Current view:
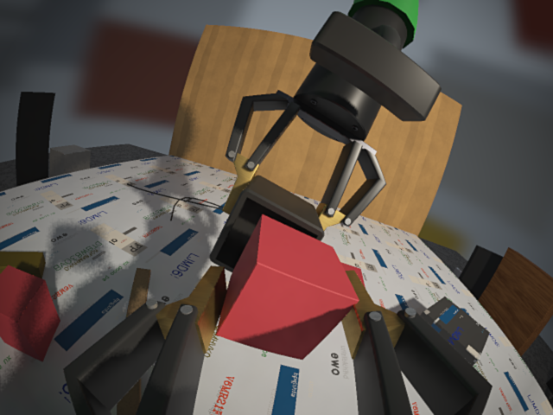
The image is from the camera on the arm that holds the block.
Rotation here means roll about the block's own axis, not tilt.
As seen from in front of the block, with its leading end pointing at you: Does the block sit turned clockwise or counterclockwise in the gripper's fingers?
Counterclockwise

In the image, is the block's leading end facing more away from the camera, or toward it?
Away

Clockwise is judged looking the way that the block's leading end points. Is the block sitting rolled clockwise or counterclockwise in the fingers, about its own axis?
Clockwise
